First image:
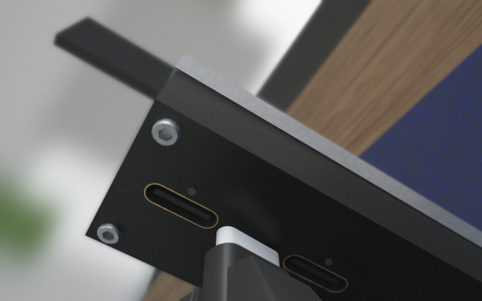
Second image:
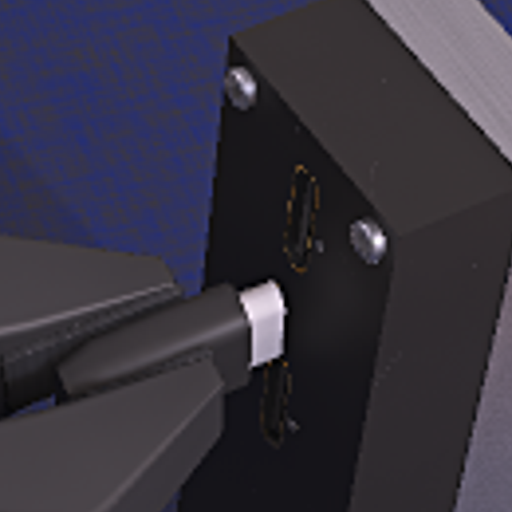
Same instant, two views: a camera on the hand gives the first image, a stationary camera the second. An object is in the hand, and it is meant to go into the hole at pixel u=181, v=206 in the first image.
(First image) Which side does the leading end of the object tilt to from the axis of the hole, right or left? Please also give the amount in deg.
left, 6 degrees

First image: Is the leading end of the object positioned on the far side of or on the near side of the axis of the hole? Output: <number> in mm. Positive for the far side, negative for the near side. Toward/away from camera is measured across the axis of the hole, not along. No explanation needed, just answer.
5.8

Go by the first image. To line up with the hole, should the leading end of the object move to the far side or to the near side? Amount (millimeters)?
near side, 5.8 mm

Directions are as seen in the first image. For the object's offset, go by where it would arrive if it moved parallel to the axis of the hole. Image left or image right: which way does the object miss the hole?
Image right

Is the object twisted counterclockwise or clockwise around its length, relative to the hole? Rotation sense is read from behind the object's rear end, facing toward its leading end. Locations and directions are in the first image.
clockwise

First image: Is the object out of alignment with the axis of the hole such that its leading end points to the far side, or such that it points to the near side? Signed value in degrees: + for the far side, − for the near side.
-10

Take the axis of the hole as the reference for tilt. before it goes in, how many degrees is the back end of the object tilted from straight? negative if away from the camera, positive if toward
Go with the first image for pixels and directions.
-10°

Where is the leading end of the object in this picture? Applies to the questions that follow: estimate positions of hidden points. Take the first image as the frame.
[248, 244]

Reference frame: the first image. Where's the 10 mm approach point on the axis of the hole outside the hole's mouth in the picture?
[172, 233]

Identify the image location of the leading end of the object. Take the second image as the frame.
[276, 318]

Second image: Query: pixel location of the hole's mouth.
[301, 220]

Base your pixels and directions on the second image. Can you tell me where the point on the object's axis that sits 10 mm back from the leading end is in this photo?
[215, 342]

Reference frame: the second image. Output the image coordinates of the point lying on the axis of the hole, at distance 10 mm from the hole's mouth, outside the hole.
[242, 244]

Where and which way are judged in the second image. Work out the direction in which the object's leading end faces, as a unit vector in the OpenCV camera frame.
[0.93, -0.37, 0.00]

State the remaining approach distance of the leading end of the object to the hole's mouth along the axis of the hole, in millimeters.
2.8 mm

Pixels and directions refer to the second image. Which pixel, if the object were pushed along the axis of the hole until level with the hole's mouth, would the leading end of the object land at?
[292, 311]

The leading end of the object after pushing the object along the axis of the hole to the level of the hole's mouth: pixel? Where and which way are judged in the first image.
[249, 236]

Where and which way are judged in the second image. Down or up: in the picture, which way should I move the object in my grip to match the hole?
up

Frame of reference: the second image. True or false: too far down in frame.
True
